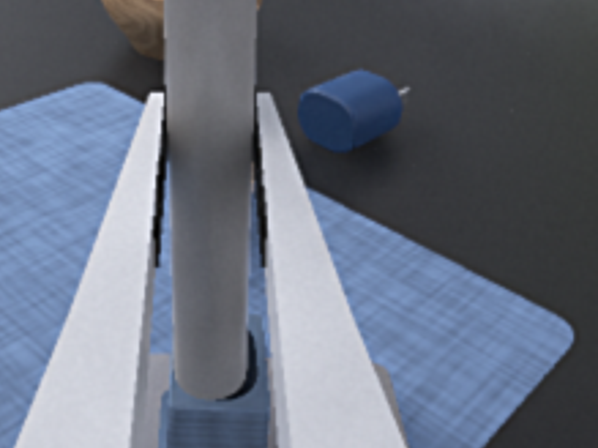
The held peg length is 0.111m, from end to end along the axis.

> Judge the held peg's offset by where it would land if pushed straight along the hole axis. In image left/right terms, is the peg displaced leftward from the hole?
Yes

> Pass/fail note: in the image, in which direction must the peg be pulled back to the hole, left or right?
Right

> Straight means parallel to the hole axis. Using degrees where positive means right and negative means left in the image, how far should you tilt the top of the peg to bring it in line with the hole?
3°

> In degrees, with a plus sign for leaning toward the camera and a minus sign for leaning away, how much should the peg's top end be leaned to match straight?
-7°

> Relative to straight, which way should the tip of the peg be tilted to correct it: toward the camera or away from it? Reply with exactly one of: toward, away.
toward

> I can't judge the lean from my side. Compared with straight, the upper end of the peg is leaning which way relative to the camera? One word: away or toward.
toward
